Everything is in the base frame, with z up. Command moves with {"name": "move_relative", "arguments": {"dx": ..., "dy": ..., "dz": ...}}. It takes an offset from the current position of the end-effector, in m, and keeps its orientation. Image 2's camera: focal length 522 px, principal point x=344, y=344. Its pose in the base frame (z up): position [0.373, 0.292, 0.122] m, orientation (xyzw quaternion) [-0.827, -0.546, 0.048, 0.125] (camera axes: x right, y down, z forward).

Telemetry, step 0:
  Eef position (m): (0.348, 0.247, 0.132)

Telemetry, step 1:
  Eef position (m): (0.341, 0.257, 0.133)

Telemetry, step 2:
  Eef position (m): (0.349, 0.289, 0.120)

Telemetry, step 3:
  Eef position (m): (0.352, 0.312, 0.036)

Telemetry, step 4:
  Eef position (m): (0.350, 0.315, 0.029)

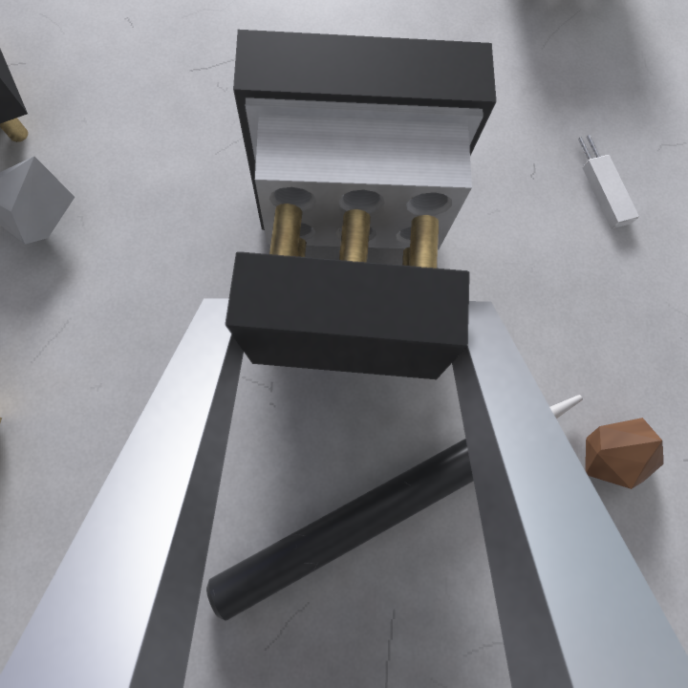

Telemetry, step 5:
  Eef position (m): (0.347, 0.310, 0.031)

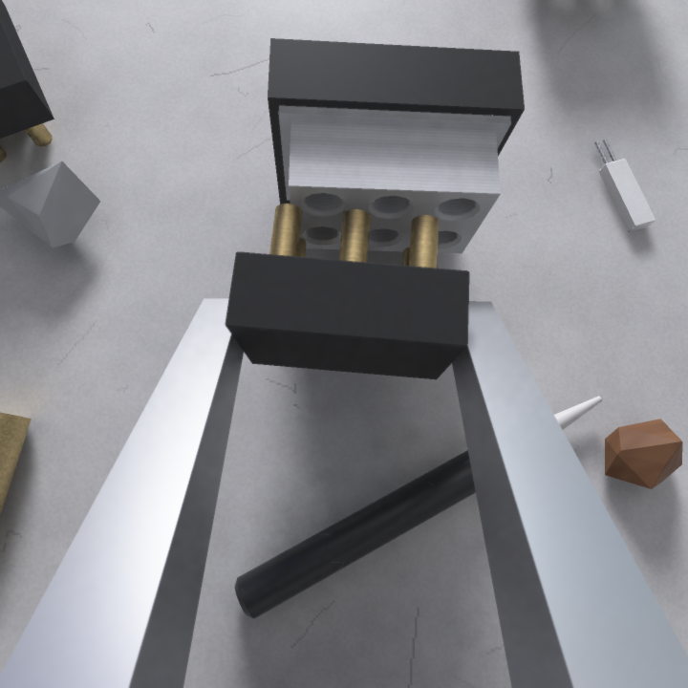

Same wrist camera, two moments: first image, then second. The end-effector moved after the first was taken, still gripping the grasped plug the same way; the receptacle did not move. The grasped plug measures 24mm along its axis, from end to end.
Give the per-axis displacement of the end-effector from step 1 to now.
(0.006, 0.053, -0.102)

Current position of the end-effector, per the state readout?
(0.347, 0.310, 0.031)
